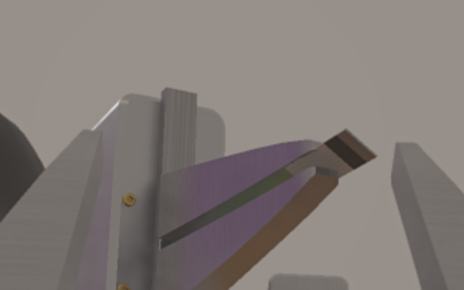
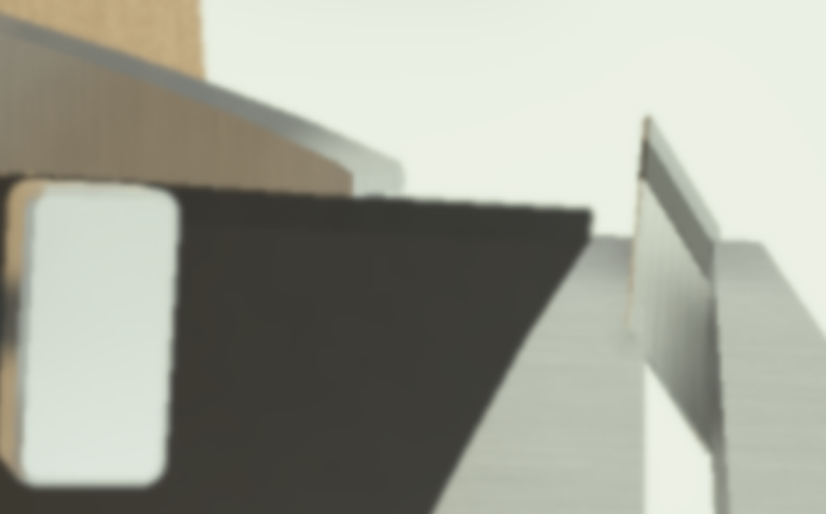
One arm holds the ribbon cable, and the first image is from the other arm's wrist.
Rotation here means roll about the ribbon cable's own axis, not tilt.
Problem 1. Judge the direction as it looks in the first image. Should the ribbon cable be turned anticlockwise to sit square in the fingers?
yes
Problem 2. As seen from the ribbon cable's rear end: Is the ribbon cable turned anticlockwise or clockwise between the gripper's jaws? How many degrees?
anticlockwise, 32 degrees
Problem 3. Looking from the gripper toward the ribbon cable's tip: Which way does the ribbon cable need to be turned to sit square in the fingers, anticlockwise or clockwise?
clockwise
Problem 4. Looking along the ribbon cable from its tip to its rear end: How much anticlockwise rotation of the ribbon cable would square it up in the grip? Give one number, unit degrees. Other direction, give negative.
+32
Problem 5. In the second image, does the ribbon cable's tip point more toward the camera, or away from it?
away
